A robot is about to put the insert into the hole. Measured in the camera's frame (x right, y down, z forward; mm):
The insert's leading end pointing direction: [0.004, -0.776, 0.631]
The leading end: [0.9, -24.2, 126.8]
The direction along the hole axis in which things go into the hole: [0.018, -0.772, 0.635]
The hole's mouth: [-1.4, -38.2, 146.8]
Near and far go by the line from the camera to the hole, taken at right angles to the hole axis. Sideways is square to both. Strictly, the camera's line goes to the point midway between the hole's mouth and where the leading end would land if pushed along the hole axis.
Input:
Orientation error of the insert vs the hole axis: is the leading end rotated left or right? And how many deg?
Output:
1° left
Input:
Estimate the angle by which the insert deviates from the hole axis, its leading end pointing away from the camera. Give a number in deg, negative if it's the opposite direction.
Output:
0
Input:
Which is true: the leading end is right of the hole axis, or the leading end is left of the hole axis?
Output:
Right
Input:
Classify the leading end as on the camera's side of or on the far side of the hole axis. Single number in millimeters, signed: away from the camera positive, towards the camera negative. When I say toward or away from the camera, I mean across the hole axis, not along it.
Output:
-7
